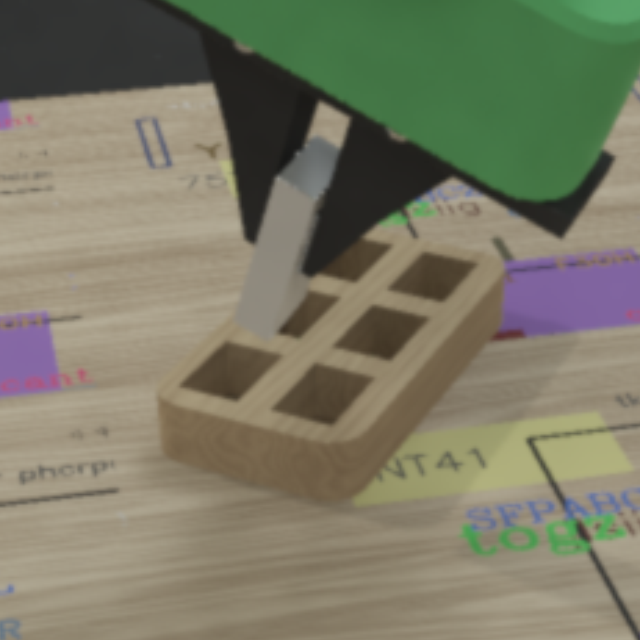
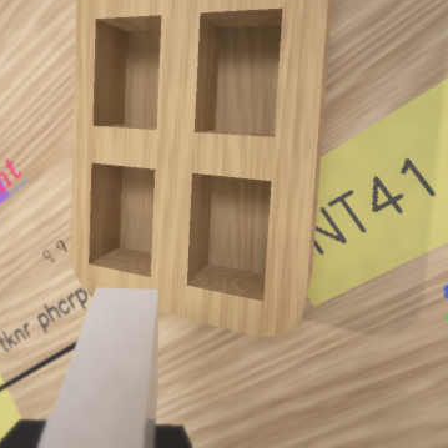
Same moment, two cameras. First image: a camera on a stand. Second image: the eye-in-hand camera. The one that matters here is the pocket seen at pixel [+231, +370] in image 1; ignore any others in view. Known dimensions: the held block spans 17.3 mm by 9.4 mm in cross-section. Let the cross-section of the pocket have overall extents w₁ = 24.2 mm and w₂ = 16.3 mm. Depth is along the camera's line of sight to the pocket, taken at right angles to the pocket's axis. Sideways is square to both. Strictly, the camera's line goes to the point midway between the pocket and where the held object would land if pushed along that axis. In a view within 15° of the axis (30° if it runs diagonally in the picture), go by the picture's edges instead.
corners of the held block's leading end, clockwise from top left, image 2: (96, 286), (158, 288), (158, 382), (100, 381)
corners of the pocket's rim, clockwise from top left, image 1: (177, 386), (226, 340), (284, 355), (237, 401)
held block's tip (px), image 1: (268, 310)

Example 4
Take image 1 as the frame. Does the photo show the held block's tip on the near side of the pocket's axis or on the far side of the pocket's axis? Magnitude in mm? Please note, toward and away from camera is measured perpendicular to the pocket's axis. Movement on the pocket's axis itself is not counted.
near side, 17.5 mm

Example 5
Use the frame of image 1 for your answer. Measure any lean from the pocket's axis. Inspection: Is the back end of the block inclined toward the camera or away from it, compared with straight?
The back end is inclined 20° toward the camera.

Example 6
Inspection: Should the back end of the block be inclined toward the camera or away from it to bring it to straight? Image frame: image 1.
The back end should be inclined 20° away from the camera.
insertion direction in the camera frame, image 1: [0.00, 0.80, 0.60]
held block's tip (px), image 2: (128, 336)
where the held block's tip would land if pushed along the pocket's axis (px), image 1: (271, 407)
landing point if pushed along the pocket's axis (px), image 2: (186, 279)
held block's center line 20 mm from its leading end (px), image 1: (288, 249)
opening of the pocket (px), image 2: (120, 218)
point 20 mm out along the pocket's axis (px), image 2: (65, 242)

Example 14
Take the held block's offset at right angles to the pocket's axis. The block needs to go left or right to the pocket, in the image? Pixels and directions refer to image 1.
Left

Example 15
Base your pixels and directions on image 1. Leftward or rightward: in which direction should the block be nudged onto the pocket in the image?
Leftward

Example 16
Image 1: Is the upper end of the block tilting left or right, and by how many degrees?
Right, 13 degrees

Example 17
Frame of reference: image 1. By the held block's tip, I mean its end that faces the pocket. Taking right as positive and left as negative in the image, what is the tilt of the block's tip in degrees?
-13°
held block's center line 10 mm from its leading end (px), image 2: (118, 387)
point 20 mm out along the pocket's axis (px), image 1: (228, 297)
